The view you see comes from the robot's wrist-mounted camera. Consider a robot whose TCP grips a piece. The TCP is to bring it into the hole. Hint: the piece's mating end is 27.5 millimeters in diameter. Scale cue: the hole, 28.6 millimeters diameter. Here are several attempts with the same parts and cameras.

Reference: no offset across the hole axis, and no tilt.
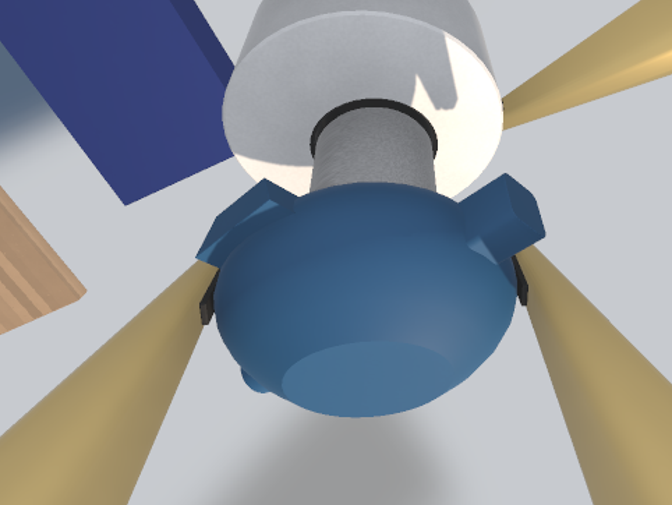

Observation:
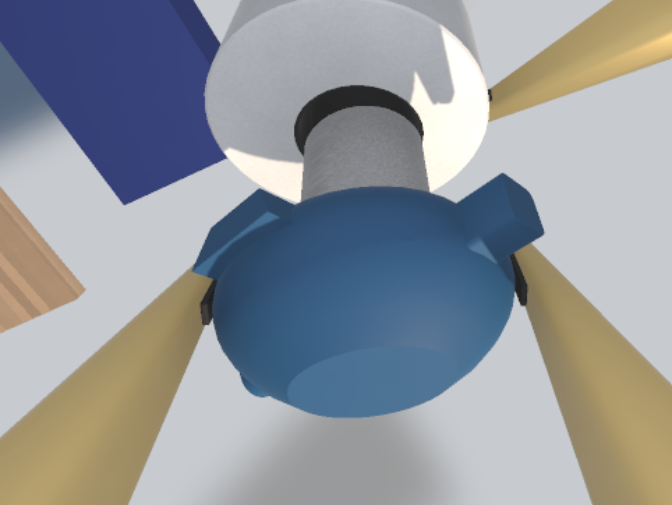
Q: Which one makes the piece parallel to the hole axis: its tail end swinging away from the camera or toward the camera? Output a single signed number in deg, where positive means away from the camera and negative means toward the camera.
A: -2
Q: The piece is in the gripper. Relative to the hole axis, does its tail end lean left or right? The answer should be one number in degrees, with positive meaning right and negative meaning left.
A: 4
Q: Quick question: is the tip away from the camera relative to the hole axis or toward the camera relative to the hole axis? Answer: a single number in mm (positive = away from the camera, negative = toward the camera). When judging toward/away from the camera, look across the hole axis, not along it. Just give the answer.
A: 1.7
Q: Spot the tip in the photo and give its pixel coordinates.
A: (364, 147)

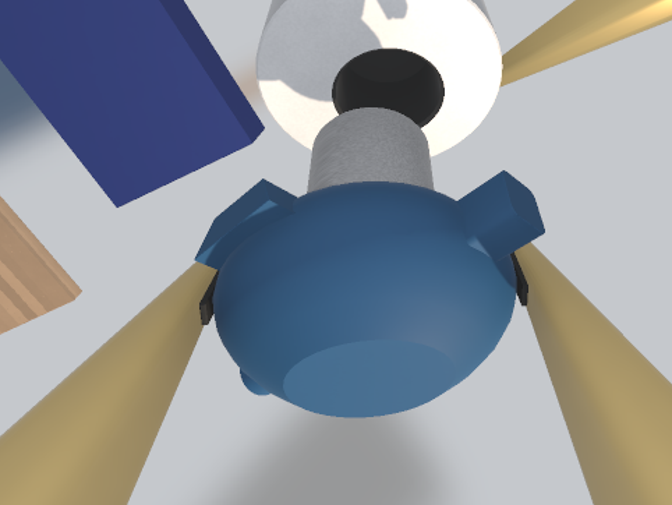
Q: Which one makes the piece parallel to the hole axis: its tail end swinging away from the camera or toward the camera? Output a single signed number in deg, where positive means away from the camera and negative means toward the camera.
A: 0
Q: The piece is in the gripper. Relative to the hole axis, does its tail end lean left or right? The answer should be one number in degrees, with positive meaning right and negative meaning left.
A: 0
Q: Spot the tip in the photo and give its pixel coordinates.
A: (371, 149)

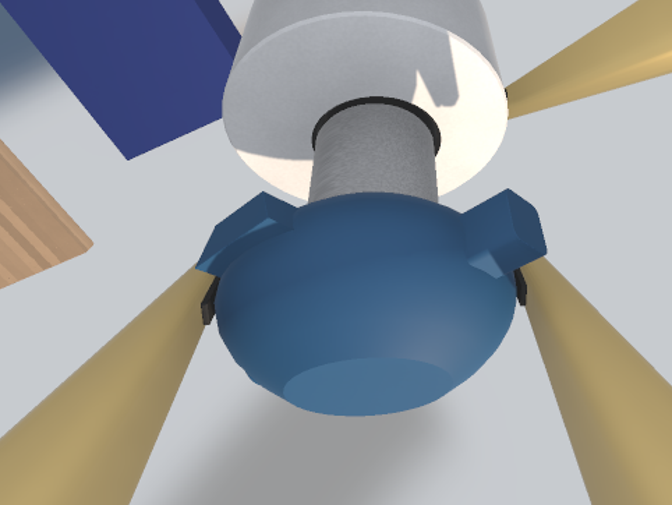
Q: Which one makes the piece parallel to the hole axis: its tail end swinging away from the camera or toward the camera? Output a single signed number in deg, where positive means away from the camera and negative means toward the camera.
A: 0
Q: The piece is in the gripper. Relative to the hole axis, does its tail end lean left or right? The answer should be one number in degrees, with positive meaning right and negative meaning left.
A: 0
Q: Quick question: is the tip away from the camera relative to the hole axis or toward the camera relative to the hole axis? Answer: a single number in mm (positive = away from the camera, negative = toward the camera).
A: -0.2
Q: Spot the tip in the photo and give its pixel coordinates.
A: (375, 143)

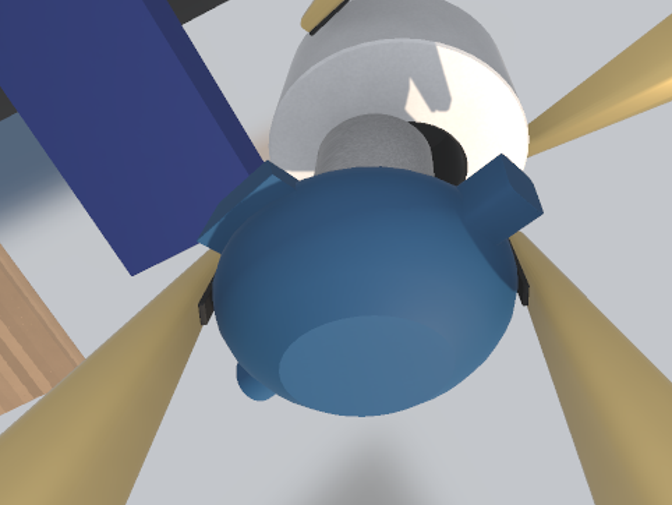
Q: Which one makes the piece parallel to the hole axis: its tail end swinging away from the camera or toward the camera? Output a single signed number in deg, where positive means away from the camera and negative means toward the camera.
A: 0
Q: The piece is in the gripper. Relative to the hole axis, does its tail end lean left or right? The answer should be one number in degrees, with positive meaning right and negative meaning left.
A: 0
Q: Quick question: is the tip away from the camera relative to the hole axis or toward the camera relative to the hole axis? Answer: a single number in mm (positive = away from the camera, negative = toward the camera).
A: -5.9
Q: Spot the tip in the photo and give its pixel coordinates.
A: (375, 158)

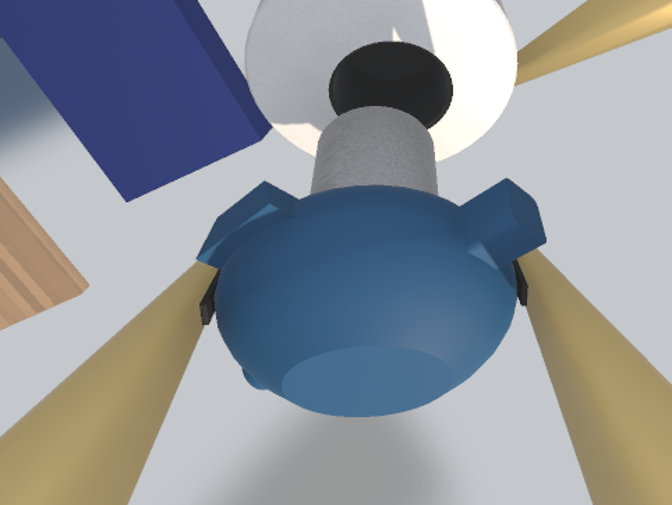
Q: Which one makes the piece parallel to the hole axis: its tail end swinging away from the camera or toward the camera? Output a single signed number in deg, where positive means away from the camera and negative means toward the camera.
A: -1
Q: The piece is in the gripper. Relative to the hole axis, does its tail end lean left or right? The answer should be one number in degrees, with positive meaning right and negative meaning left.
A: -1
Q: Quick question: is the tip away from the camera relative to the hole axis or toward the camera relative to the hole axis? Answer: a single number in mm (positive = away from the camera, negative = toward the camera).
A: 8.1
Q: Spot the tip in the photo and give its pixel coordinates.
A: (376, 147)

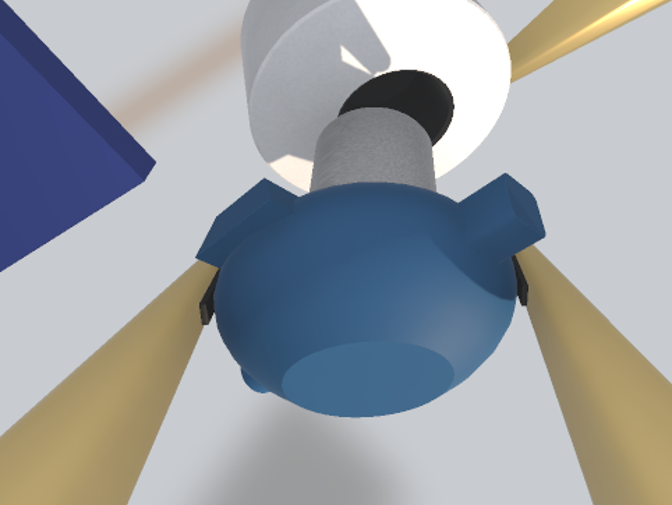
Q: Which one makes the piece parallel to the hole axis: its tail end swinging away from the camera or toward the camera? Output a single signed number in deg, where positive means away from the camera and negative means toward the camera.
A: 4
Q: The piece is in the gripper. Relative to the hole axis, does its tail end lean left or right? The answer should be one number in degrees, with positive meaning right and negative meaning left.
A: -14
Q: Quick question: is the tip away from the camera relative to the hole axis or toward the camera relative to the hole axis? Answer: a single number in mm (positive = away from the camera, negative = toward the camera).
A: 0.8
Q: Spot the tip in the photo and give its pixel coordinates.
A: (374, 149)

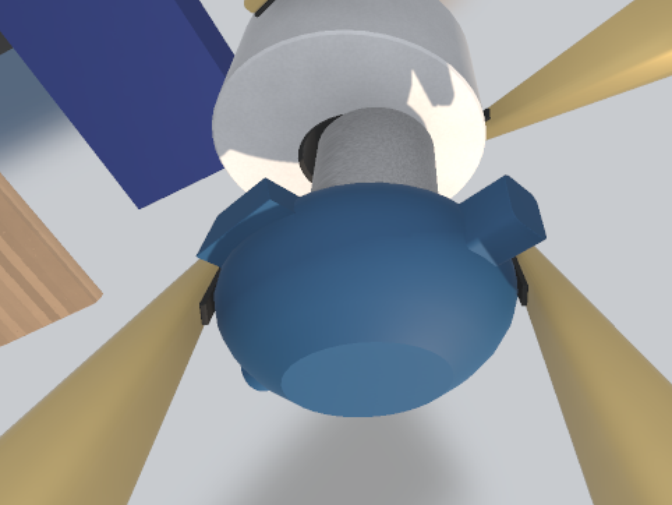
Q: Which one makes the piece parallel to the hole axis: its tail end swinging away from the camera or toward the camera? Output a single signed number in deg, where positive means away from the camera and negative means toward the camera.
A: 0
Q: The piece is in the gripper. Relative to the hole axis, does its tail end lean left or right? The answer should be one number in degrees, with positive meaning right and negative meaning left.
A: 0
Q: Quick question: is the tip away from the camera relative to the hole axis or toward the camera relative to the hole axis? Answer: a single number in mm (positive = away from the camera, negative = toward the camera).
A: -5.3
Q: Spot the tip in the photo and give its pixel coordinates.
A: (376, 148)
